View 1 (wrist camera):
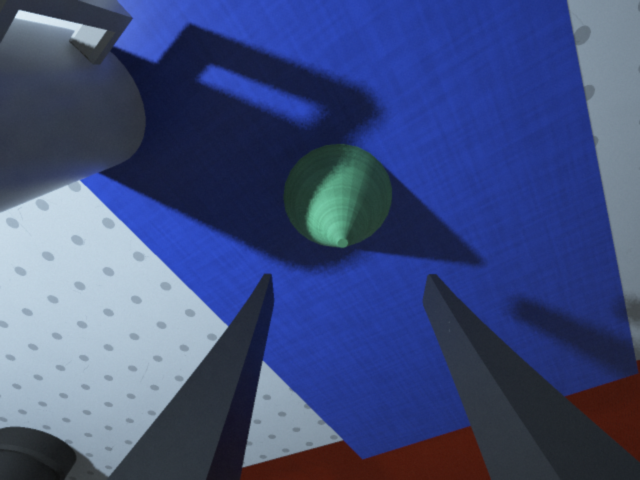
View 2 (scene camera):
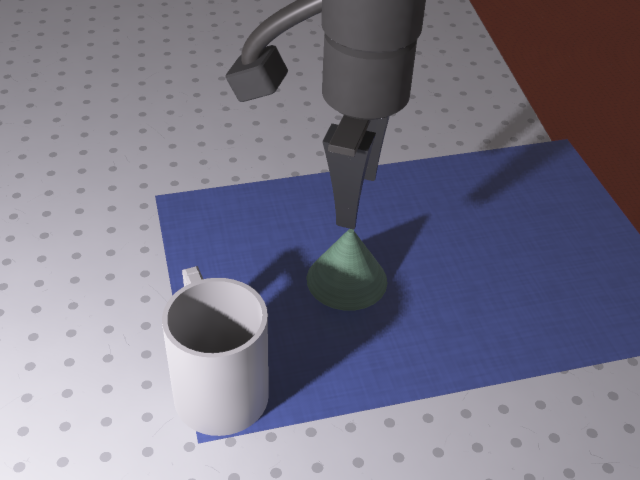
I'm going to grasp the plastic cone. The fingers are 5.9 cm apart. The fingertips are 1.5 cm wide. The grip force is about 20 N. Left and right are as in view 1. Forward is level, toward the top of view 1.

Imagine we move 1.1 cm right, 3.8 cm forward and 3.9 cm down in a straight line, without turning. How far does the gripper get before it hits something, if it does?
All the way
